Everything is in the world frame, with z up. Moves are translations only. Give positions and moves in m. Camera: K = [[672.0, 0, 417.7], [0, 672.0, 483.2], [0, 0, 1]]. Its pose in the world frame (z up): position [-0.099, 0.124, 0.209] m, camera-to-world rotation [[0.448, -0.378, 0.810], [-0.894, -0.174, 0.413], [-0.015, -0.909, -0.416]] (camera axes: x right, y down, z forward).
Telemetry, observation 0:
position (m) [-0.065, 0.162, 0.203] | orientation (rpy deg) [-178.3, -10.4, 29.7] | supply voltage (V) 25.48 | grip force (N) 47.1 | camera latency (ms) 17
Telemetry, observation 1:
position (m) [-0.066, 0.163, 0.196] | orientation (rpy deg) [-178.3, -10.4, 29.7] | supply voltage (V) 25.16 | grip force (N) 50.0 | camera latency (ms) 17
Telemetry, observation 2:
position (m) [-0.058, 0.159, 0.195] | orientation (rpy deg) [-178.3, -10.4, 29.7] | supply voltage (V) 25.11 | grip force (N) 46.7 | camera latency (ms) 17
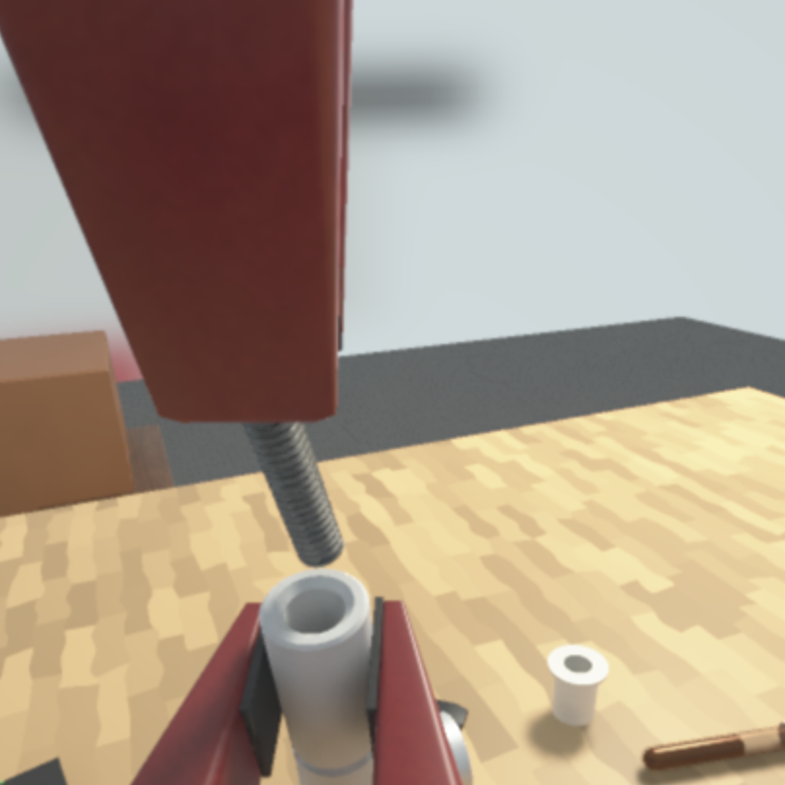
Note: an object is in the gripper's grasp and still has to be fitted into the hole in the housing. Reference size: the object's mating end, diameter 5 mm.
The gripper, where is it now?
[-0.058, 0.159, 0.195]
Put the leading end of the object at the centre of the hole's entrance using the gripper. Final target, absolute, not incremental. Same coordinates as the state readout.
[-0.062, 0.158, 0.191]
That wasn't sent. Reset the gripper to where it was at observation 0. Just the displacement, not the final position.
[-0.007, 0.003, 0.008]
